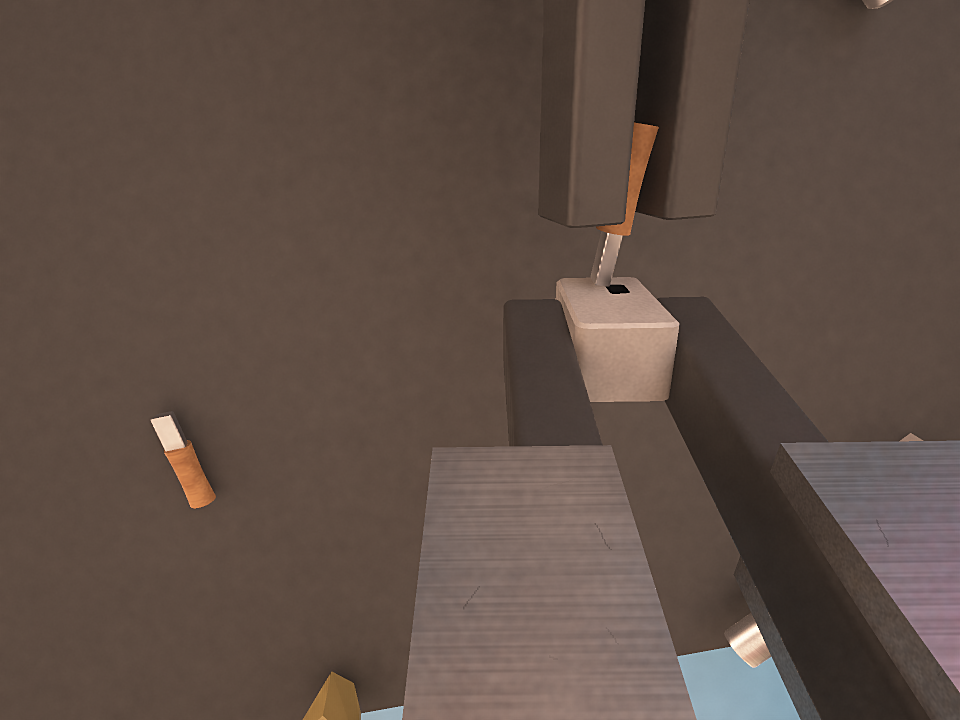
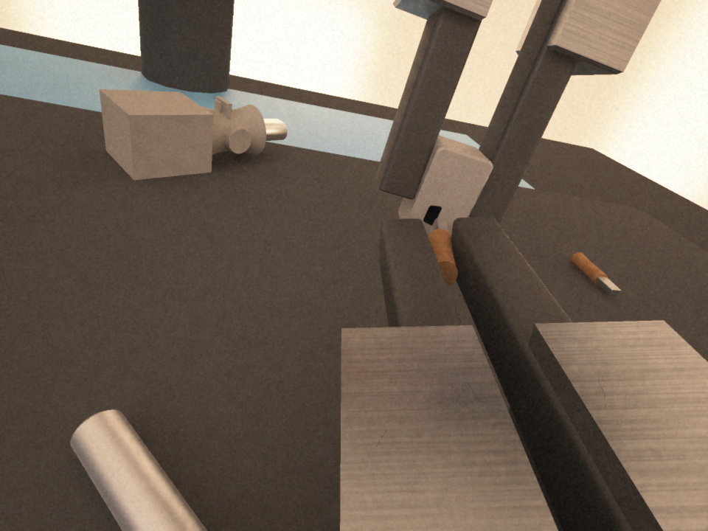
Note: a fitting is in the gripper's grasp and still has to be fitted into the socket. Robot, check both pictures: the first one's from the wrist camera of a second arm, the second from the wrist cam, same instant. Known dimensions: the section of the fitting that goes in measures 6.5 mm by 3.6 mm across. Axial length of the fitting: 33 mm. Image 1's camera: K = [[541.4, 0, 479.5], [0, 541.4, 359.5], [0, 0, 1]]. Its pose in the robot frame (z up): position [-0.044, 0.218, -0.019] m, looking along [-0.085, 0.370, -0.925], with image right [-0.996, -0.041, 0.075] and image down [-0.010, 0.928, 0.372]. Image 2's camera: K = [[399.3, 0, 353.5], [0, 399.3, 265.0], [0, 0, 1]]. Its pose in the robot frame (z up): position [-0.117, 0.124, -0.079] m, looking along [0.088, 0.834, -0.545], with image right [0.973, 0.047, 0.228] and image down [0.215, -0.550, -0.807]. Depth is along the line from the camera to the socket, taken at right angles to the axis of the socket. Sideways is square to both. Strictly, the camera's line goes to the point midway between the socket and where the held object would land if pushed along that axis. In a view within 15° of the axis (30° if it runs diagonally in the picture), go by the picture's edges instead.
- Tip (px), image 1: (599, 282)
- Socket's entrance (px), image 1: (617, 288)
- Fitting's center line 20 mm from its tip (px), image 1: (623, 190)
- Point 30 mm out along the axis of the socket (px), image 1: (630, 141)
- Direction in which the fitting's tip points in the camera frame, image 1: [-0.15, 0.90, 0.41]
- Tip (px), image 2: (437, 226)
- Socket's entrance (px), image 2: (432, 215)
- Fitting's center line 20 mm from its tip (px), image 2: (440, 252)
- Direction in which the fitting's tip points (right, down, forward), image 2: [0.13, -0.48, 0.87]
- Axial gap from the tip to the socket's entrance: 0.6 mm
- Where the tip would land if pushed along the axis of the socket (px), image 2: (437, 225)
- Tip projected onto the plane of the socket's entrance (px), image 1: (599, 285)
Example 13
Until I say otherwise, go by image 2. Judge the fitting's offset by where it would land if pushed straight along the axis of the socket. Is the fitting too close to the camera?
No.
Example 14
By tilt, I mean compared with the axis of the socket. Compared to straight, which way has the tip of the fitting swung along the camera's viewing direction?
Away from the camera
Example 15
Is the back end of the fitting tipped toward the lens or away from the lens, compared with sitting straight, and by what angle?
Toward the lens, 7°
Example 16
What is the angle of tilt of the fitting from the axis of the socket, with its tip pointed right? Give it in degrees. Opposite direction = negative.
+7
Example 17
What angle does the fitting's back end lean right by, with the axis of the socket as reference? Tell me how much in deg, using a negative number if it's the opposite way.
-7
